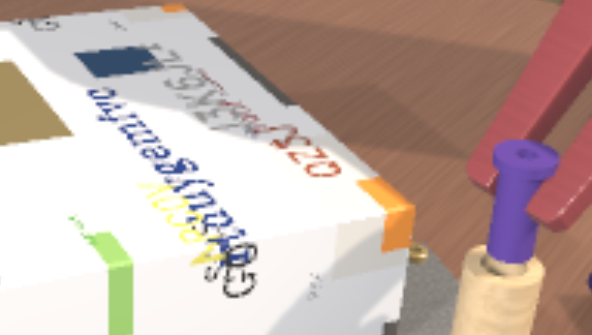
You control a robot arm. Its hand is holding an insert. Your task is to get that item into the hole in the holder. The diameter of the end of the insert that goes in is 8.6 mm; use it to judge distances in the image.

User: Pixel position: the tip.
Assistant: [509, 251]
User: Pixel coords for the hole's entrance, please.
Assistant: [504, 265]
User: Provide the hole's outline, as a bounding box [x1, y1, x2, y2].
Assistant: [480, 252, 527, 277]
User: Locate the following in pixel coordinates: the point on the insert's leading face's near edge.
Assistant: [507, 263]
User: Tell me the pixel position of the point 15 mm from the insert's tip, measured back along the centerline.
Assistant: [522, 178]
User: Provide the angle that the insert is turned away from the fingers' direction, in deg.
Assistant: 46 deg
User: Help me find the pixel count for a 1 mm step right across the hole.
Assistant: 5.5
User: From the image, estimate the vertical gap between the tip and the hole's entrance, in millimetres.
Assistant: 3 mm
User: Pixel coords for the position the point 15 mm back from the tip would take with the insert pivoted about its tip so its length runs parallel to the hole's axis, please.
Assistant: [525, 178]
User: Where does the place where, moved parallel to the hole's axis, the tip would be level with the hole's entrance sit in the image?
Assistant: [507, 264]
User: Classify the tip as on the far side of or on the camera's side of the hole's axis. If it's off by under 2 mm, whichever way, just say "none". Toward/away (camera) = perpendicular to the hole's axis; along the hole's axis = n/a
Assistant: none
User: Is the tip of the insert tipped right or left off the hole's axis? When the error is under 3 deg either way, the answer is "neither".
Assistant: neither
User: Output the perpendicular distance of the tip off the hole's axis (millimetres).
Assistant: 1 mm
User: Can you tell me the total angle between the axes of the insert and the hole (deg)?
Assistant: 2 deg
